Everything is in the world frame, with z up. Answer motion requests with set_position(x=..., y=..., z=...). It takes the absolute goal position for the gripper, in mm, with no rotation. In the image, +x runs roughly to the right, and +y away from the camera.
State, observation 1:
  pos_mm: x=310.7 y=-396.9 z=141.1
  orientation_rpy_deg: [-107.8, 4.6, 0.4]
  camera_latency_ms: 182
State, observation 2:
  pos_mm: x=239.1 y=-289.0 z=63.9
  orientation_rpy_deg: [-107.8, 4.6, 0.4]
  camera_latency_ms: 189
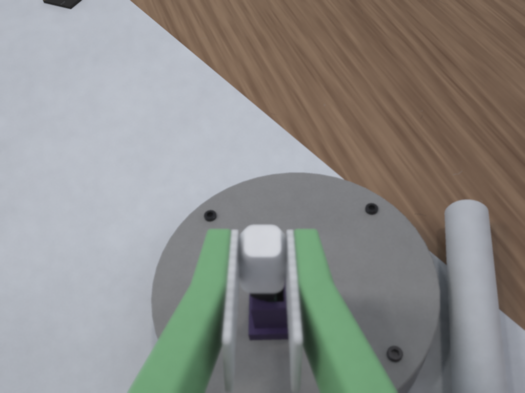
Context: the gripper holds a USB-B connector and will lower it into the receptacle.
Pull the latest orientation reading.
[-107.8, 4.6, 0.4]
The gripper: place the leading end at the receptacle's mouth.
set_position(x=241.6, y=-288.7, z=61.8)
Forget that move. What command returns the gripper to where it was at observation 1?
set_position(x=310.7, y=-396.9, z=141.1)
